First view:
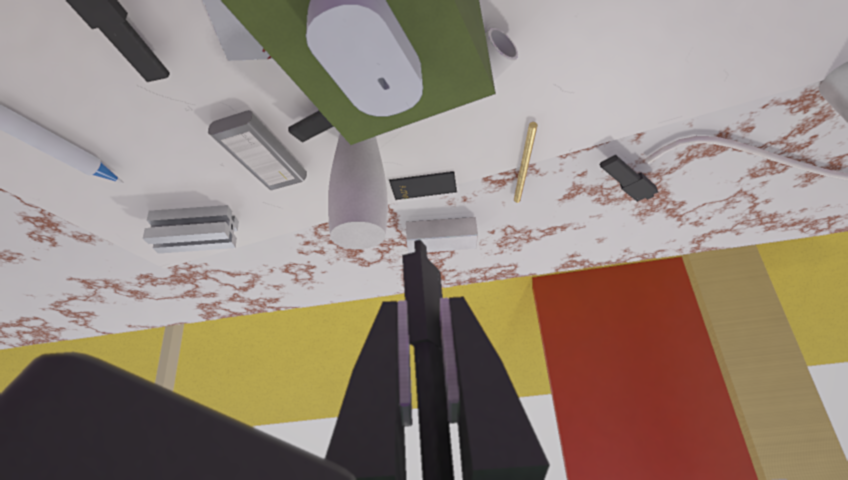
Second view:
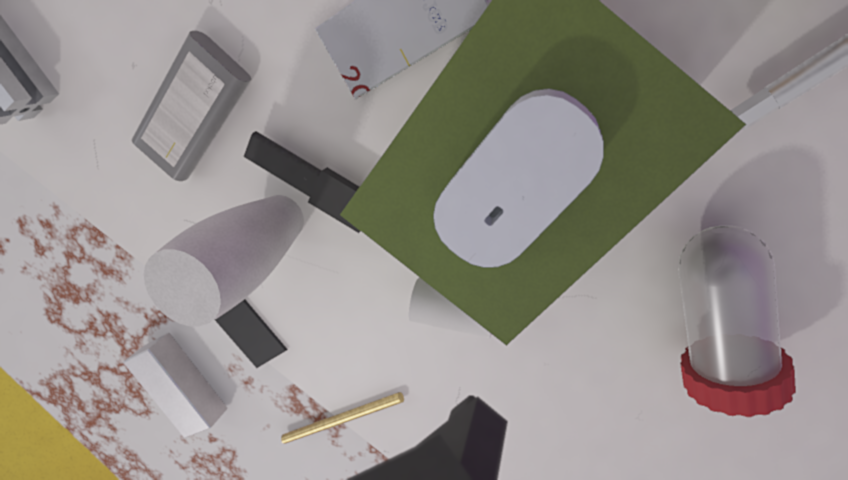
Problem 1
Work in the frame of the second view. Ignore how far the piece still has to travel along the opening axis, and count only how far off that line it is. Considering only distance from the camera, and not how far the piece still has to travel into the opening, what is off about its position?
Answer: It is too far from the camera
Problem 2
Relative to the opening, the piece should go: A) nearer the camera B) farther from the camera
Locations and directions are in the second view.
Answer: A
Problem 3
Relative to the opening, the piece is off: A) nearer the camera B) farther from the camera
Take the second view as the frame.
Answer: B
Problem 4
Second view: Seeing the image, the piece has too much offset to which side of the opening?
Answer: The right
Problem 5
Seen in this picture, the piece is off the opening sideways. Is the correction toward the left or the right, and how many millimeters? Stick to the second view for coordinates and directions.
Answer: Toward the left, 5.3 mm
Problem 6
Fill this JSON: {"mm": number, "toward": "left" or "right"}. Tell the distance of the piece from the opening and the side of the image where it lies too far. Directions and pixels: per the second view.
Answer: {"mm": 5.3, "toward": "right"}
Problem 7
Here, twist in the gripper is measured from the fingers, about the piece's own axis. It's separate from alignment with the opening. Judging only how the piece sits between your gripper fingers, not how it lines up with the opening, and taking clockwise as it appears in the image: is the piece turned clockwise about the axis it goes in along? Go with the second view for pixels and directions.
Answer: No
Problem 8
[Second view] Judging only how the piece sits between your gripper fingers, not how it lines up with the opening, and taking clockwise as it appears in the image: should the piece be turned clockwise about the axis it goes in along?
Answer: Yes
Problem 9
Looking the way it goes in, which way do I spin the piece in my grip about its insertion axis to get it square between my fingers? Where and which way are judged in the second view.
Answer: Clockwise
